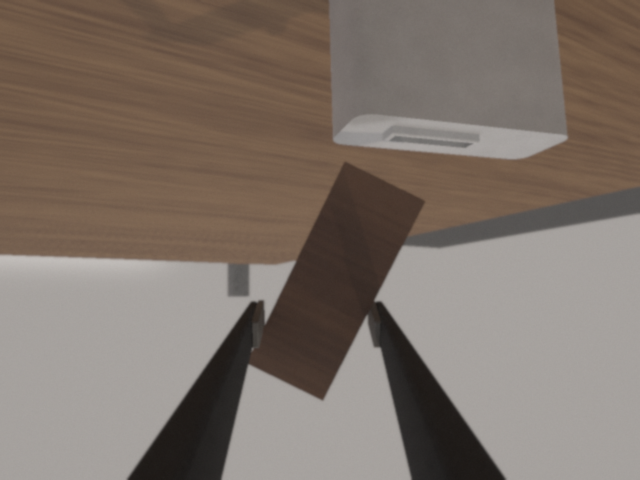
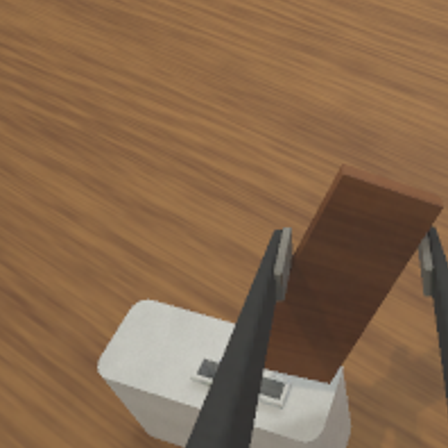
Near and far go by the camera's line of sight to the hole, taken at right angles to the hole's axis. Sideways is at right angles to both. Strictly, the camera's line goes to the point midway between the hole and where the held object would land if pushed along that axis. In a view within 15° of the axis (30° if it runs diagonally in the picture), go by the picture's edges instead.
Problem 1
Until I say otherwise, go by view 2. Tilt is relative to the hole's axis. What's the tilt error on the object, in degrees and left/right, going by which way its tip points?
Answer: 31° left

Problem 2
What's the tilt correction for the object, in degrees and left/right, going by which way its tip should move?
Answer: 31° right

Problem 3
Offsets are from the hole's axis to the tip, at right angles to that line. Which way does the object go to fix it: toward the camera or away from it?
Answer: Away from the camera, 10.4 mm.

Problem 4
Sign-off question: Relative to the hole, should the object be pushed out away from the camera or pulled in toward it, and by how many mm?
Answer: Out away from the camera, 10.4 mm

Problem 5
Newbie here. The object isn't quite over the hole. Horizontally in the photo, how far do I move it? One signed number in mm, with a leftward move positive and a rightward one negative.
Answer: +14.2 mm

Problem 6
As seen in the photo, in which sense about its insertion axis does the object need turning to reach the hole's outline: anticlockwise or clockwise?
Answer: clockwise

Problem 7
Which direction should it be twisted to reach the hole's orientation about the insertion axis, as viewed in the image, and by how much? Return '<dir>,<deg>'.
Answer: clockwise,18
